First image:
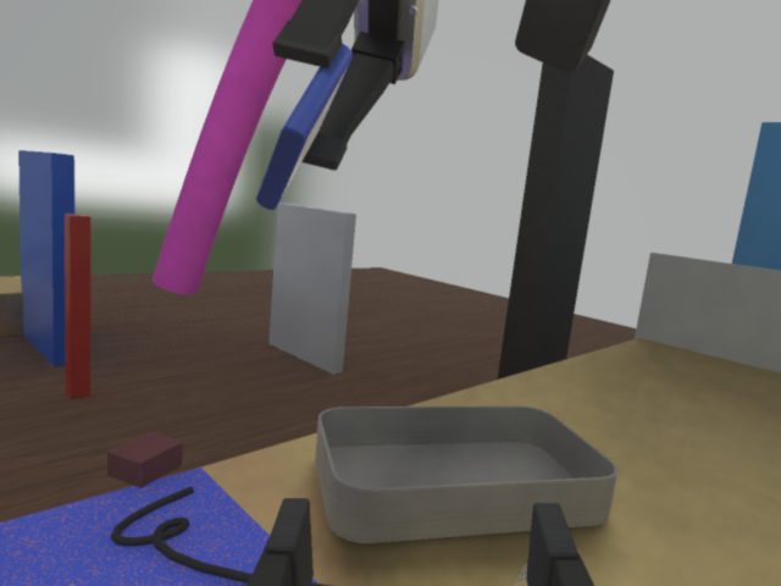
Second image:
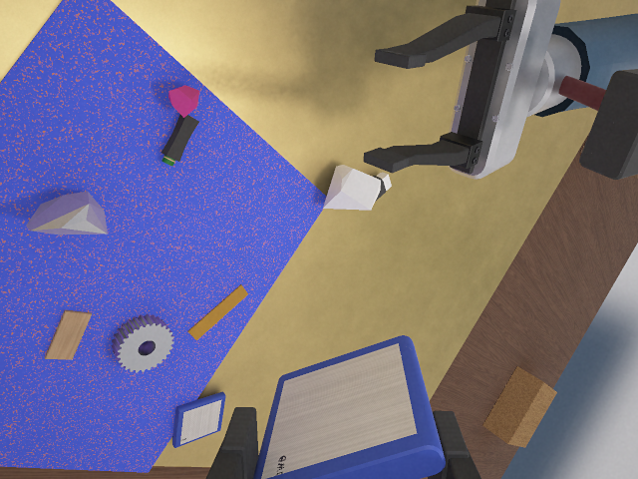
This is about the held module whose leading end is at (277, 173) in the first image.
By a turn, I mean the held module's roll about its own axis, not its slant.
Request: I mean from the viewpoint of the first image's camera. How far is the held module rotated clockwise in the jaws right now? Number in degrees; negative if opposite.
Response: +22

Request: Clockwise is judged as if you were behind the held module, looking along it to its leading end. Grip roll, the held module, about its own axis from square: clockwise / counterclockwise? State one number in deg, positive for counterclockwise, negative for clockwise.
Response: +22

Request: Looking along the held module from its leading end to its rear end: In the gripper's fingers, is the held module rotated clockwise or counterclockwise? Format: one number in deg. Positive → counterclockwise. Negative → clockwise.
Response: -22
